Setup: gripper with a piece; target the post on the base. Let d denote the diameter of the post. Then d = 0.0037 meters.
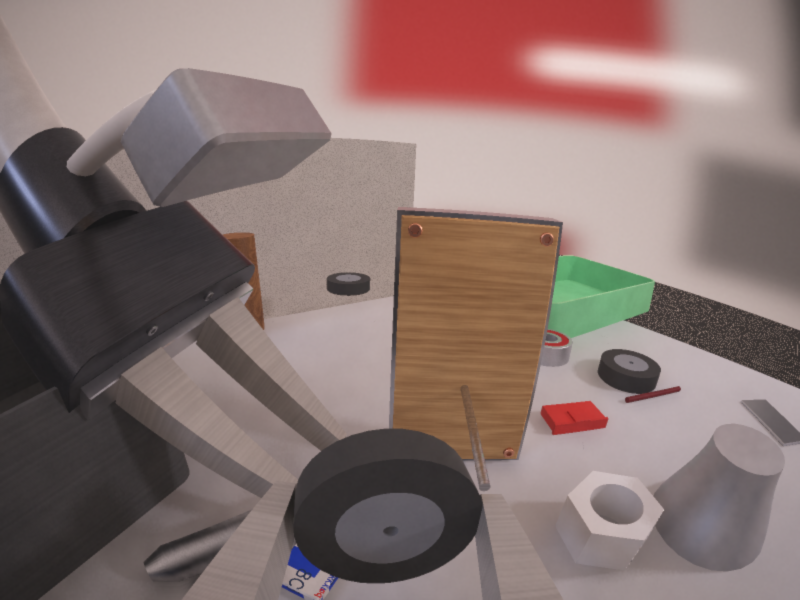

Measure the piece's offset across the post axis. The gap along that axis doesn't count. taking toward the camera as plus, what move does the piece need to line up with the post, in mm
-10.1 mm
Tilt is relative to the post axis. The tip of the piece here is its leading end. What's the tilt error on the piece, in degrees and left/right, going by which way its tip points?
12° left
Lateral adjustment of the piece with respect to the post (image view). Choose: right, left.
Right
